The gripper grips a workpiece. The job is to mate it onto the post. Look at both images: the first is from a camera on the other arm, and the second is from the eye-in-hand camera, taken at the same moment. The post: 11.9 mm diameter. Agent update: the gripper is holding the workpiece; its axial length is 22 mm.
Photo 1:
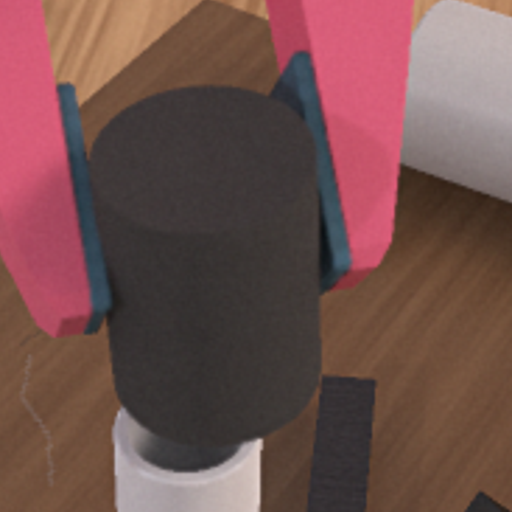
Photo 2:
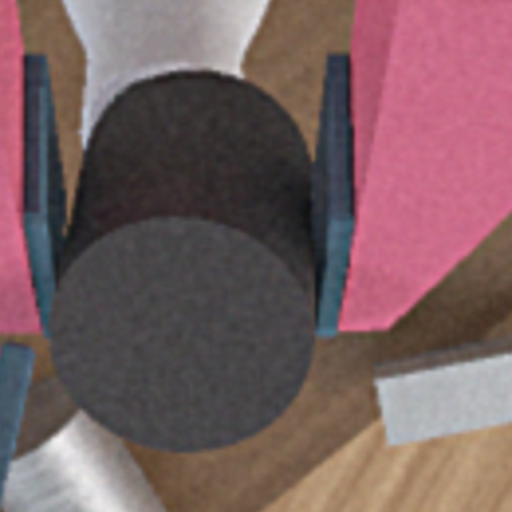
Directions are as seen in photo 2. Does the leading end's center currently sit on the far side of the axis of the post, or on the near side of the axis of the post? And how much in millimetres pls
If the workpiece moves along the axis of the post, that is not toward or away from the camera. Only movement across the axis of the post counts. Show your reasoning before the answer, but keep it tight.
Photo 2: leading end at (197, 180), post at (163, 141)
Photo 1: leading end at (217, 369), post at (187, 426)
Let g be the gap along the axis, d the offset away from photo 2's camera, and s the offset to the right in photo 2
s ≈ 2.4 mm
In photo 2 it looks 2.6 mm out along the axis: 0.41 g + 0.91 d - 0.02 s = 2.6
In photo 1 it looks 4.4 mm out along the axis: 0.68 g - 0.72 d + 0.15 s = 4.4
Solving: g = 6.1 mm, d = 0.2 mm
Answer: 0.2 mm to the far side
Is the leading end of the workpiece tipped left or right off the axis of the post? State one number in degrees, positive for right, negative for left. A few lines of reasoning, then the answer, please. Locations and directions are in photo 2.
Leading end at (197, 180)
20 mm back along its center line: (182, 323)
If it were straight, that would be at (200, 321)
The difference has a component of 17.2 px left
At about 15.97 px/mm, that's 17.2 / 15.97 = 1.1 mm
Its tail end leans asin(1.1 / 20) = 3° that way, so its leading end points right
Answer: 3
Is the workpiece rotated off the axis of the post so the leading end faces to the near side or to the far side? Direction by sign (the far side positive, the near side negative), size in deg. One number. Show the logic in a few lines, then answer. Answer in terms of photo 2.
If it were straight, the workpiece would be seen about 25° from end-on
It's seen about 26° from end-on
Its tail end leans 26 - 25 = 1° to the far side, so its leading end points to the near side
Answer: -1
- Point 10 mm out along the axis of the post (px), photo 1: (186, 337)
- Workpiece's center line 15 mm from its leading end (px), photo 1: (208, 229)
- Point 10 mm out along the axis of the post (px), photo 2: (162, 202)
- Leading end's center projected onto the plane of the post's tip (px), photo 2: (196, 143)
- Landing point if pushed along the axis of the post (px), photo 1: (217, 423)
